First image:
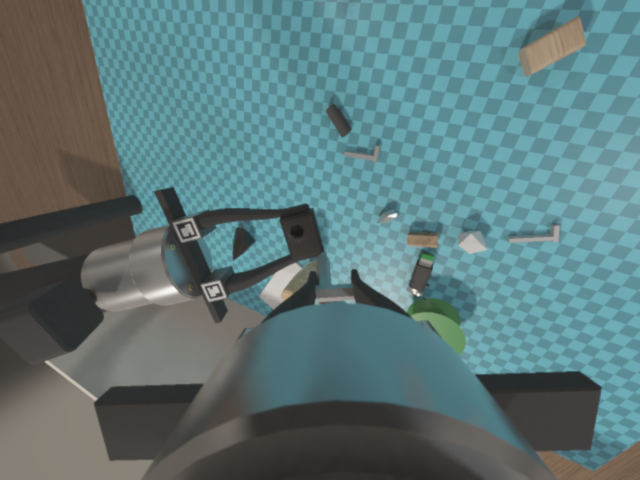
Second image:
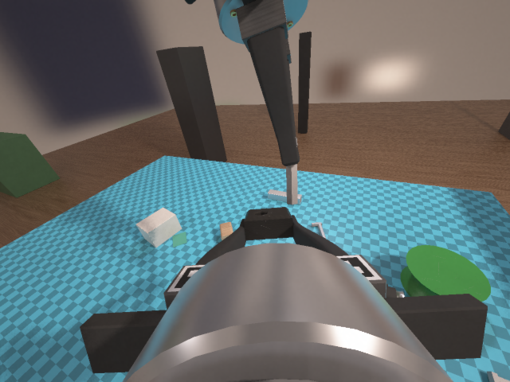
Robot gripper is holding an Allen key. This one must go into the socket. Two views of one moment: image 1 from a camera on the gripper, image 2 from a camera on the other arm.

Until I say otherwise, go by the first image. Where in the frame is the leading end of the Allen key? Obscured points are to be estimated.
(323, 258)
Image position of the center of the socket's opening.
(297, 231)
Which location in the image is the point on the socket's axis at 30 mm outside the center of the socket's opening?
(293, 244)
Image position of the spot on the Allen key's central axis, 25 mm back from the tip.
(323, 274)
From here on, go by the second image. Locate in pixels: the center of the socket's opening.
(260, 213)
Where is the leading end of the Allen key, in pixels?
(292, 203)
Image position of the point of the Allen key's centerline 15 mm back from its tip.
(292, 184)
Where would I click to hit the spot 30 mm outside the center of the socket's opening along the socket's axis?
(257, 172)
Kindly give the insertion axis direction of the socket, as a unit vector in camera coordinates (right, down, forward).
[0.09, 0.98, 0.17]
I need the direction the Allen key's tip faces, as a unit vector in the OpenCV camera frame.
[0.05, 0.98, 0.18]
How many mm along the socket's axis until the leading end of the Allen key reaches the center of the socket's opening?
2.1 mm
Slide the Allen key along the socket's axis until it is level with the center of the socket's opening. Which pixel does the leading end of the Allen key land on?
(292, 206)
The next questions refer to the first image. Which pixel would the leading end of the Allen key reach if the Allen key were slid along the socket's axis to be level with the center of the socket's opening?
(323, 257)
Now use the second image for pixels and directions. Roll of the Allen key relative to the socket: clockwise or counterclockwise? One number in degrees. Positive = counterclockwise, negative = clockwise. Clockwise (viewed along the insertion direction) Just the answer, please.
-11
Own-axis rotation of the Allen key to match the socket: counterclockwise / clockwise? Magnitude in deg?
11 degrees counterclockwise
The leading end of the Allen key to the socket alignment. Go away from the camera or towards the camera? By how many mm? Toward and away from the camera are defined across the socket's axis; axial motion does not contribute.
14.4 mm towards
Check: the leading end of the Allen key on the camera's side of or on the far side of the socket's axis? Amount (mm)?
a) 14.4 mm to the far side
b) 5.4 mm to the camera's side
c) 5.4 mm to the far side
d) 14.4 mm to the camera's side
a
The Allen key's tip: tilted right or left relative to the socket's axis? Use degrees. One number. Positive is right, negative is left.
-2
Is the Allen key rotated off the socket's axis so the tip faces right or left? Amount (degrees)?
2 degrees left
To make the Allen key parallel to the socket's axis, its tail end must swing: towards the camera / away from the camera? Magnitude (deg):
1 degree away
